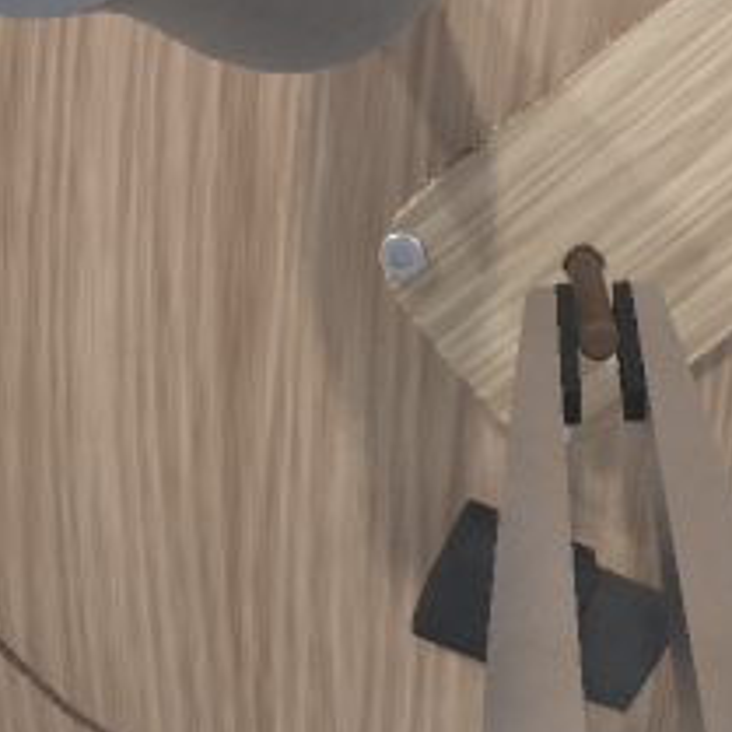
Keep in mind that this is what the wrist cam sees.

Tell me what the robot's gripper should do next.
It's lined up and straight, so push it straight in.
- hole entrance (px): (584, 266)
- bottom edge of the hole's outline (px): (584, 285)
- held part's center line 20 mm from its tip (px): (591, 306)
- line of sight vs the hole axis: 14.6°
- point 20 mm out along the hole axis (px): (592, 304)
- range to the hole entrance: 16.0 cm
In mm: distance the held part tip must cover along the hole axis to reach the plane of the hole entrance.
Can't tell exactly when looking along the axis: roughly 0 to 12 mm. A side view would help.
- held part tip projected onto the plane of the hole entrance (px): (583, 265)
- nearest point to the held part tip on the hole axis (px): (584, 268)
